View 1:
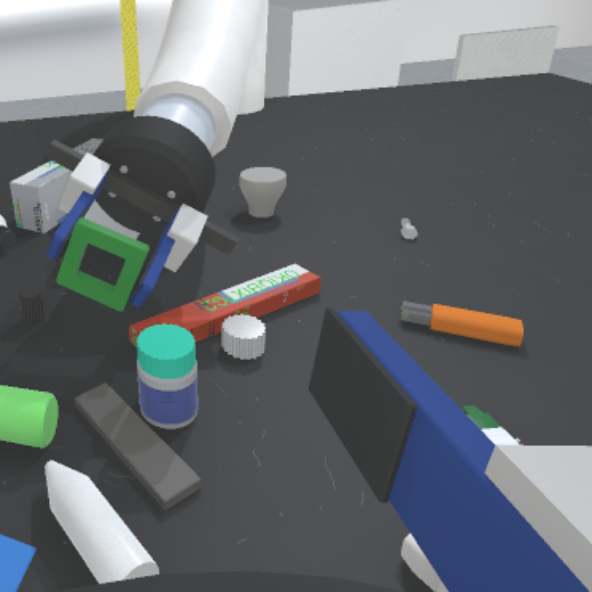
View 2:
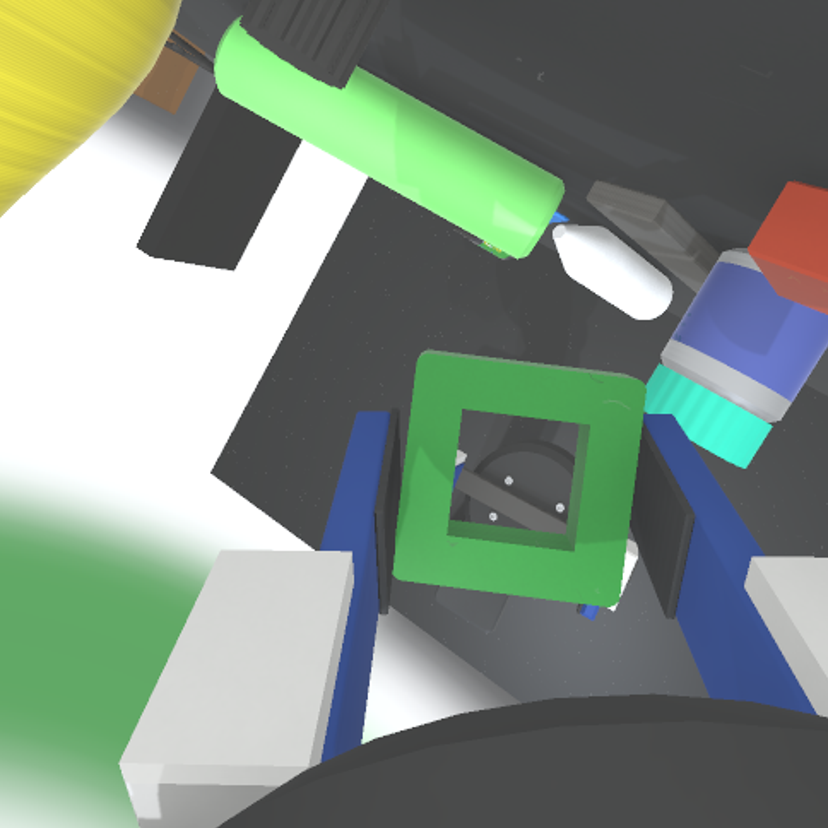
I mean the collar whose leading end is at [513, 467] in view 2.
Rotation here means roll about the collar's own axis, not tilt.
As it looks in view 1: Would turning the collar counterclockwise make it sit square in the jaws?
No

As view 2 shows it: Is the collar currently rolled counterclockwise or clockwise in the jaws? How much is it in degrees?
Clockwise, 7°

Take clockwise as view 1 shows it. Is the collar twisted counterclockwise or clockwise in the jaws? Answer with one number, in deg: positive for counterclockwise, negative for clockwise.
7

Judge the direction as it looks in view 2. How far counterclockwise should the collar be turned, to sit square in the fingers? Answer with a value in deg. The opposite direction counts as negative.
7
